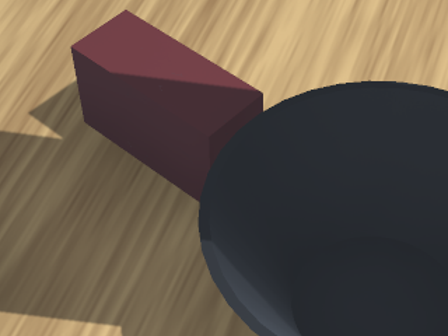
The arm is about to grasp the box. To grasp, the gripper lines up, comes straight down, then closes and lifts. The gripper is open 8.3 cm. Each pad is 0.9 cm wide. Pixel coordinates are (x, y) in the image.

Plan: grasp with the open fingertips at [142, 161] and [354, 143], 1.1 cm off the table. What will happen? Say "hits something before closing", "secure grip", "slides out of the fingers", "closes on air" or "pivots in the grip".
slides out of the fingers
